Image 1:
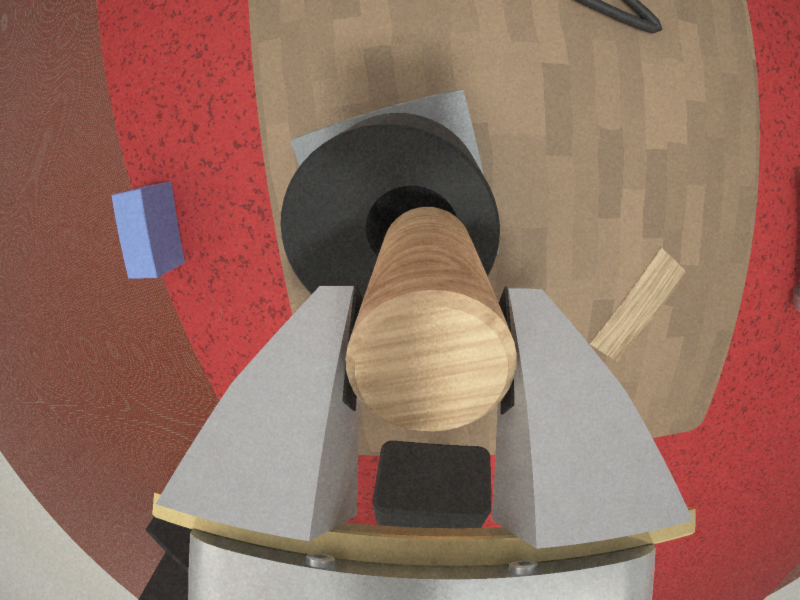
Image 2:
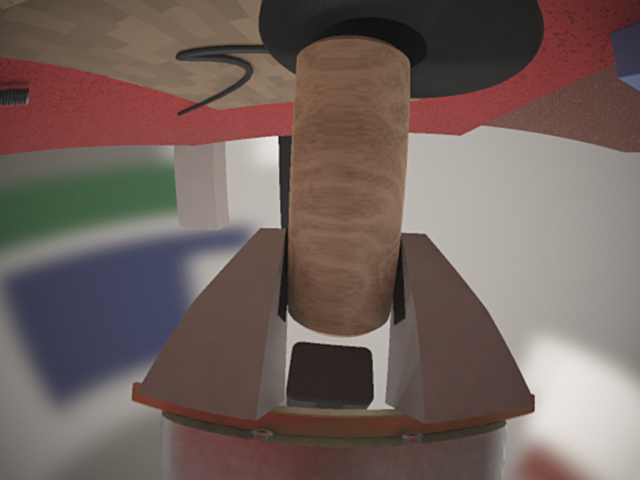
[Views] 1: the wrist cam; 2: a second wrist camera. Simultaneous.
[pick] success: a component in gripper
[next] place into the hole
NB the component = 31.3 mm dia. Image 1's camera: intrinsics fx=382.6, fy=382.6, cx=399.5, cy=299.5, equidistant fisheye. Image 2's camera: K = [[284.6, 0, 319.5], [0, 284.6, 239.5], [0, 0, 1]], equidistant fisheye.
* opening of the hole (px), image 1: (411, 230)
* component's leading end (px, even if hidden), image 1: (427, 248)
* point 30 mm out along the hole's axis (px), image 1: (407, 268)
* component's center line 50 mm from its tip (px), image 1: (429, 310)
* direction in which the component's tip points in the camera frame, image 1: [0.06, -0.42, 0.91]
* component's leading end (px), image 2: (353, 56)
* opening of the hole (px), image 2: (371, 50)
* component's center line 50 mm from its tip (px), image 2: (344, 230)
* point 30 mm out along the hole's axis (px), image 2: (372, 141)
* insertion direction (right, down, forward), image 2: [0.03, -0.99, -0.10]
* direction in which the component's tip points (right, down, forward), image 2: [0.05, -0.97, -0.23]
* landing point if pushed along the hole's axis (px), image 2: (353, 41)
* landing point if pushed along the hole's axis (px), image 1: (427, 242)
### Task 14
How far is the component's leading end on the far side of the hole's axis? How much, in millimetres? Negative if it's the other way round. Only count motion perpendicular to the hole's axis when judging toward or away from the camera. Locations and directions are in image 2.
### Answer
-5.3
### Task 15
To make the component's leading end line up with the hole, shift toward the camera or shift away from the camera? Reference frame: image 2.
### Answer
away
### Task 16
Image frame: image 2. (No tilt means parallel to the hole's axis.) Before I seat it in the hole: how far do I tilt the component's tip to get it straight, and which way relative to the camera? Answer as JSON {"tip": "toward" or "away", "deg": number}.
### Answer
{"tip": "away", "deg": 7}
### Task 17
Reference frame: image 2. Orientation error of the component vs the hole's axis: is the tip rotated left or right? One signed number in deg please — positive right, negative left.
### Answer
2
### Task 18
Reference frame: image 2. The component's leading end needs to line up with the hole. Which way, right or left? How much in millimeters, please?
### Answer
right, 5.2 mm
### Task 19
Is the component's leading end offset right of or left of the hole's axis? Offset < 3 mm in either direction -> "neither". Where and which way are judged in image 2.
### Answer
left
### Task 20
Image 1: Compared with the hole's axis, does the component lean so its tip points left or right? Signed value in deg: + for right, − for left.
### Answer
-1
